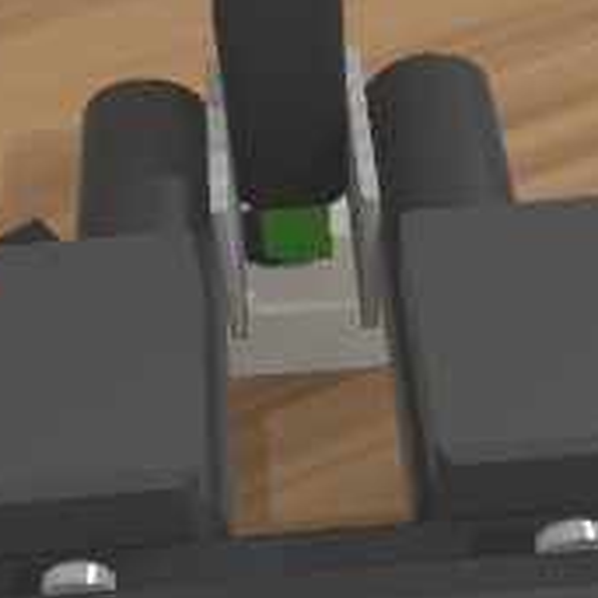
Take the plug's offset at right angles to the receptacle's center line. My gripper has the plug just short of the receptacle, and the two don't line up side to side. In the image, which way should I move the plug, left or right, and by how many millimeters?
Left, 3 mm

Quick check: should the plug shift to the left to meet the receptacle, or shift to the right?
It should shift to the left.

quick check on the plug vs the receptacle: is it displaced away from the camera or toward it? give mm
toward the camera, 1 mm

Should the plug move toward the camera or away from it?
away

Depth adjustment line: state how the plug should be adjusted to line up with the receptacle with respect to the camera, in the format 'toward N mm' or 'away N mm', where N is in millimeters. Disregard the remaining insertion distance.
away 1 mm
